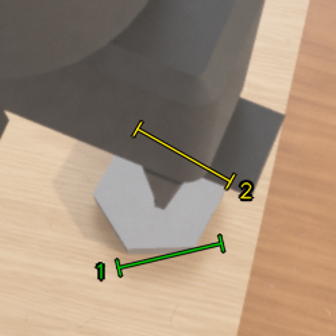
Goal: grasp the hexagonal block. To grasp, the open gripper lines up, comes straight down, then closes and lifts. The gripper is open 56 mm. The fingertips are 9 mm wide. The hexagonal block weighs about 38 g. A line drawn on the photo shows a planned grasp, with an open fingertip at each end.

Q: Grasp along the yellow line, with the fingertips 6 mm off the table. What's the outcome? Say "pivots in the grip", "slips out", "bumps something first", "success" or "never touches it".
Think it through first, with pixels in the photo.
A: Open fingertips: (137, 129) and (230, 181)
Way in: clear.
The fingers overlap it by 9 mm from their tips.
They meet a corner or a slope.
That's too steep for friction to hold.
Answer: slips out
